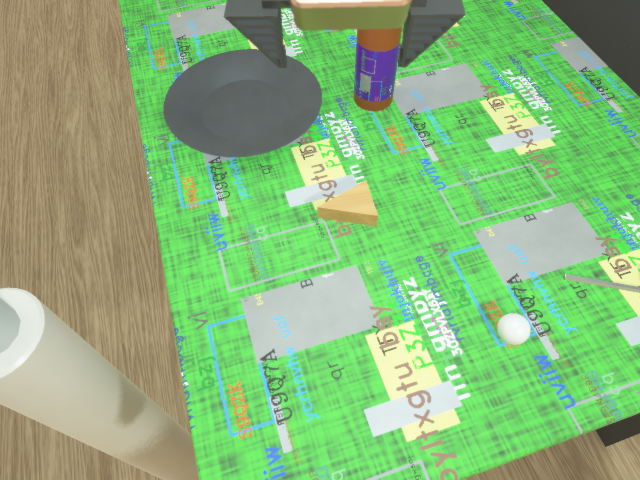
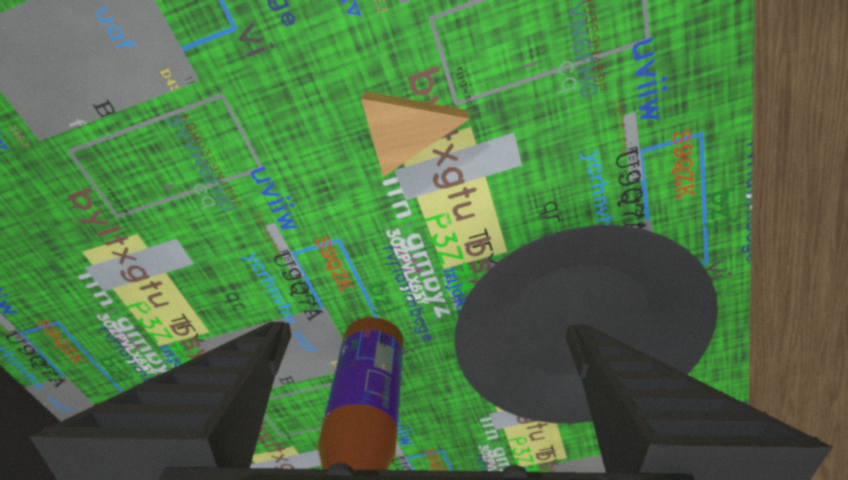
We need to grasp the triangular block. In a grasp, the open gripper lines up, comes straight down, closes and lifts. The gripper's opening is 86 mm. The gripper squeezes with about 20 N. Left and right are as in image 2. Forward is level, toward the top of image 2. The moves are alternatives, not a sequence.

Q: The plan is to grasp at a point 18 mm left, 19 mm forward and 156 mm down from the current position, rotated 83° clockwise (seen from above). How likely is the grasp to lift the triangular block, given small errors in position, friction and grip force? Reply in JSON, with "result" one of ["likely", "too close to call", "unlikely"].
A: {"result": "likely"}

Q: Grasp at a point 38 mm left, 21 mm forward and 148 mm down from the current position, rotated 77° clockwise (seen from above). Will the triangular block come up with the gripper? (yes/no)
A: no

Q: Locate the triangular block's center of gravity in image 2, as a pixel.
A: [405, 127]

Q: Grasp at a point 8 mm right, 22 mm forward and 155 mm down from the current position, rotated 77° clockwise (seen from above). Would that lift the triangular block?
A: Yes

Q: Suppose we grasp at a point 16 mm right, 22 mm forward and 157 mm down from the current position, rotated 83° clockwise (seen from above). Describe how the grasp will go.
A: It's held firmly, and lifts cleanly.

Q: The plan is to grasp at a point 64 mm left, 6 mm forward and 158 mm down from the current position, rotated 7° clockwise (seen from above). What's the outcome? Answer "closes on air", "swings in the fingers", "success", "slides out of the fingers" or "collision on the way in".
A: collision on the way in
